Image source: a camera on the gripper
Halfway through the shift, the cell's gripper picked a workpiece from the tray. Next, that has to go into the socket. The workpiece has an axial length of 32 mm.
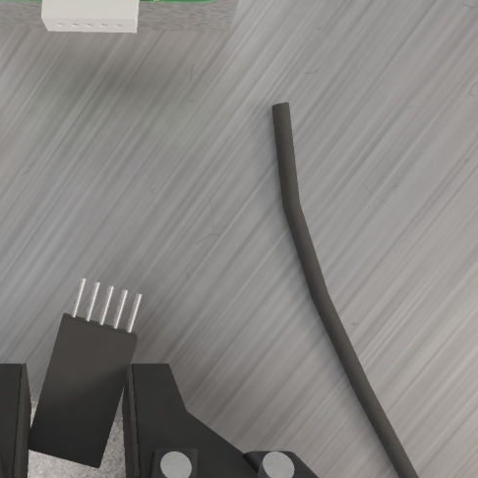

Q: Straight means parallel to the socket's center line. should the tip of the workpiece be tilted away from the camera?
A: yes
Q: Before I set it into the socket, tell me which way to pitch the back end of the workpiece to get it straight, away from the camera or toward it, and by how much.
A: Toward the camera by 2°
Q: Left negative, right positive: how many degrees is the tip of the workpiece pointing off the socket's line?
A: 11°
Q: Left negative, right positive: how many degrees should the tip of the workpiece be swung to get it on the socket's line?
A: -11°
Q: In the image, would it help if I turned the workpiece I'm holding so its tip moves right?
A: No
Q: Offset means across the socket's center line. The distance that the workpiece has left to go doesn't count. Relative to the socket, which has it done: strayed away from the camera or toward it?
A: toward
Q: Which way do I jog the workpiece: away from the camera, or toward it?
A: away
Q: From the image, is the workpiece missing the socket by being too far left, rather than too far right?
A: No
